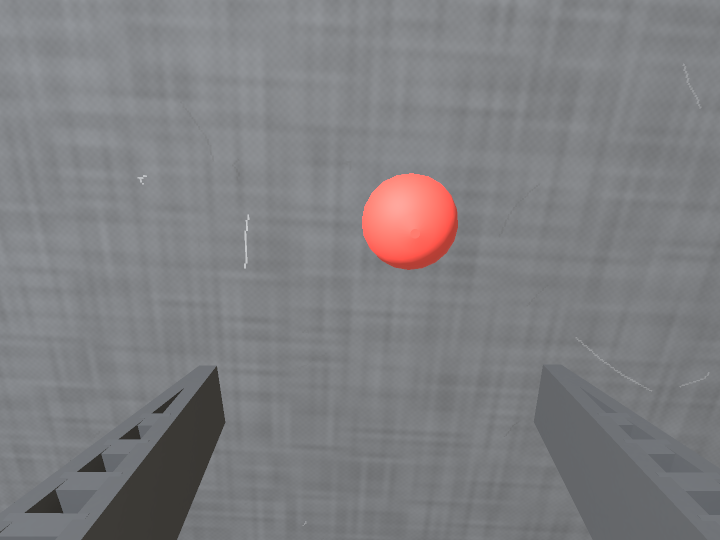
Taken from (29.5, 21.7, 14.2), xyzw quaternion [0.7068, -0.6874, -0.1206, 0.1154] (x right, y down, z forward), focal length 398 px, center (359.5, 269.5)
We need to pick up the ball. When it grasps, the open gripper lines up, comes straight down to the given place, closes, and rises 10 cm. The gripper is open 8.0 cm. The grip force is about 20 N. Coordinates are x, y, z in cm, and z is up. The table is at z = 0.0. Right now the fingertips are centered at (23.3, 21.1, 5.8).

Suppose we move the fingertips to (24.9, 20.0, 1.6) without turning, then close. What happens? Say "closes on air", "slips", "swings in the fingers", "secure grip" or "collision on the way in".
slips

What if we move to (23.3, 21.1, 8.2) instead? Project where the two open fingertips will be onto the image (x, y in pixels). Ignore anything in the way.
(178, 472) and (590, 472)

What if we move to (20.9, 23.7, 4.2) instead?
(163, 423) and (421, 423)
